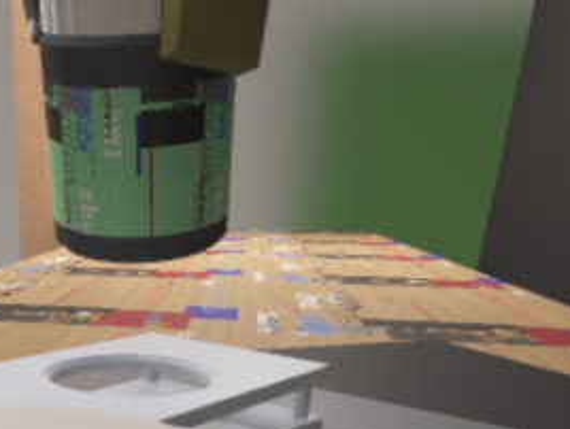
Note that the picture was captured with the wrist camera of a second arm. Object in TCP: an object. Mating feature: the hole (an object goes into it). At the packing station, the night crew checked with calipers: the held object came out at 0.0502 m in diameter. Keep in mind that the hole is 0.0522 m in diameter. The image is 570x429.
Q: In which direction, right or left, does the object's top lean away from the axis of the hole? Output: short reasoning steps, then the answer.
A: Lower end at (141, 237)
50 mm back along its center line: (137, 34)
If it were straight, that would be at (147, 36)
The difference has a component of 9.4 px left
At about 3.87 px/mm, that's 9.4 / 3.87 = 2.4 mm
Its top leans asin(2.4 / 50) = 3° that way, so its lower end points right
=> left

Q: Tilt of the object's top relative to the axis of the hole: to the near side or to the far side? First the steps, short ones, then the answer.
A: If it were straight, the object would be seen about 86° from end-on
It's seen about 73° from end-on
Its top leans 86 - 73 = 13° to the near side, so its lower end points to the far side
=> near side

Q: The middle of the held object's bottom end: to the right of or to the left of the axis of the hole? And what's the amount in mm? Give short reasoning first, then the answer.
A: Lower end at (141, 237), hole at (131, 372)
Gap along the axis ≈ 40.7 mm
Pushed straight in, it lands at (136, 373)
Its miss has a component of 5.0 px right
Scale that way ≈ 3.14 px/mm
Offset = 5.0 / 3.14 = 1.6 mm
=> 1.6 mm right
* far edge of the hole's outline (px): (132, 355)
